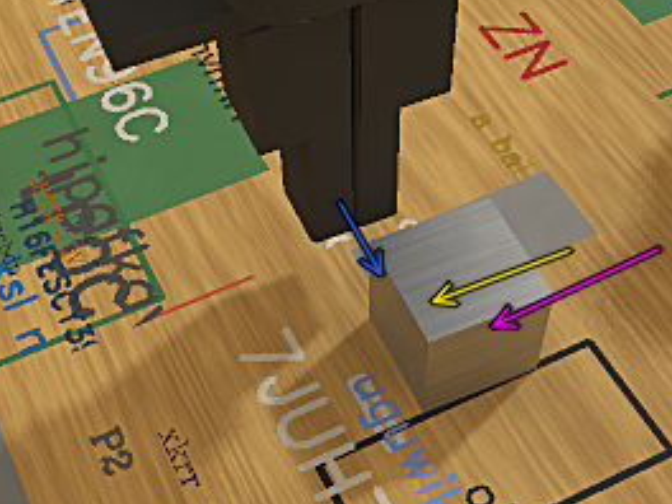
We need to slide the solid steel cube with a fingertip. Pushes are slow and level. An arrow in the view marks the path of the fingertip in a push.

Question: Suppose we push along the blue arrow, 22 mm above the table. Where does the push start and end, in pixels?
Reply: From (339, 202) to (380, 273)

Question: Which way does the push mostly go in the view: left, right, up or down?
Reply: down

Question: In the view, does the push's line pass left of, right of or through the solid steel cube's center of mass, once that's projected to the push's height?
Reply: Left of it

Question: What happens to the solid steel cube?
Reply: It slides, and turns counterclockwise by about 15° (seen from above).
